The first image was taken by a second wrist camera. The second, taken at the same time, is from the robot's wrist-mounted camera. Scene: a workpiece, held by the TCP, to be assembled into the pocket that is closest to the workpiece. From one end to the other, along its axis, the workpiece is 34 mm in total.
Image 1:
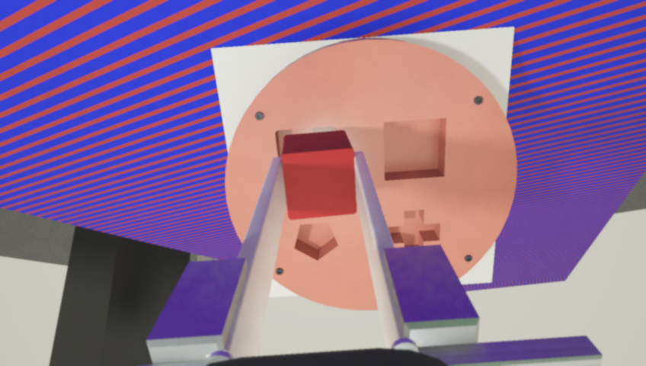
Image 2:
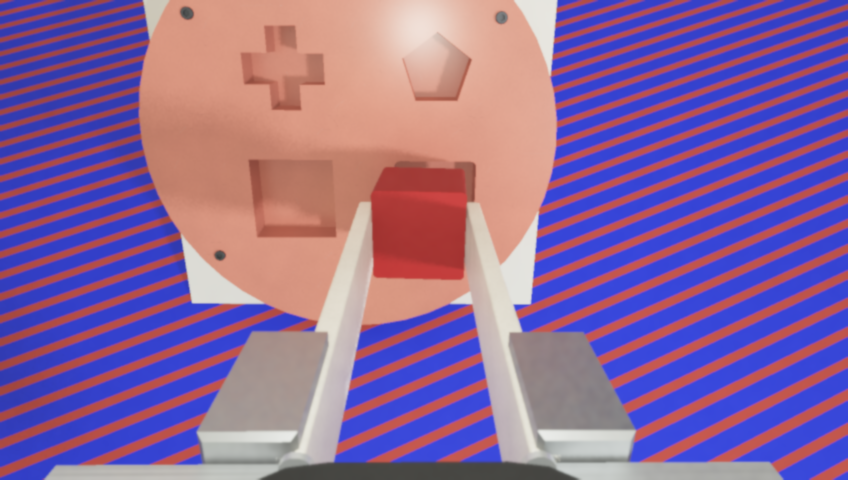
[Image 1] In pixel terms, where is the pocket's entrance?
[308, 157]
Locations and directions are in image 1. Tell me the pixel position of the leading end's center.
[316, 161]
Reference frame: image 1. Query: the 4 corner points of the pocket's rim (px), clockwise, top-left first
[274, 130], [336, 126], [340, 183], [281, 187]
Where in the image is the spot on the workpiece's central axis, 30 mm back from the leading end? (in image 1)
[319, 181]
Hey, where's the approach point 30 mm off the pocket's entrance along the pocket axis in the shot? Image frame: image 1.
[306, 176]
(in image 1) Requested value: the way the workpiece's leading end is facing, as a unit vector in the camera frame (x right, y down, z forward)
[-0.07, -0.35, 0.94]
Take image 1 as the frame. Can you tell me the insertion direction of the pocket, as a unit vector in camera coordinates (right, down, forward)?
[-0.02, -0.35, 0.94]
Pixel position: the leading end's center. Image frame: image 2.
[423, 206]
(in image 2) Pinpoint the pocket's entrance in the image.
[434, 200]
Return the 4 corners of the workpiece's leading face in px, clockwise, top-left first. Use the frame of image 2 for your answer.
[382, 166], [464, 168], [462, 245], [383, 243]
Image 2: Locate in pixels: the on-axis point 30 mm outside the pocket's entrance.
[436, 224]
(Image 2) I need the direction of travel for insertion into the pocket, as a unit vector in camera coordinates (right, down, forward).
[-0.02, -0.35, 0.94]
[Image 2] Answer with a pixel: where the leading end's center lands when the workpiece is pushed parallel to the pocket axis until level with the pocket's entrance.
[423, 200]
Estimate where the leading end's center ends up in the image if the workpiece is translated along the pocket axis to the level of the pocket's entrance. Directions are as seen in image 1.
[317, 156]
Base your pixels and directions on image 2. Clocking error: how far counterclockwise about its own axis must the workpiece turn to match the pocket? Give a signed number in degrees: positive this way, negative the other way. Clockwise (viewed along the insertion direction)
0
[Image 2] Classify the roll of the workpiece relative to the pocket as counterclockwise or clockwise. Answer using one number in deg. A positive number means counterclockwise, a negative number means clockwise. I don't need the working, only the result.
0
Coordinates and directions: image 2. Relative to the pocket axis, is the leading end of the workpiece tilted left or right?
Right
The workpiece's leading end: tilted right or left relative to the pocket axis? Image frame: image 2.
Right
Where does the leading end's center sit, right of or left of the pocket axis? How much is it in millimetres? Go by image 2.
Left, 5.1 mm
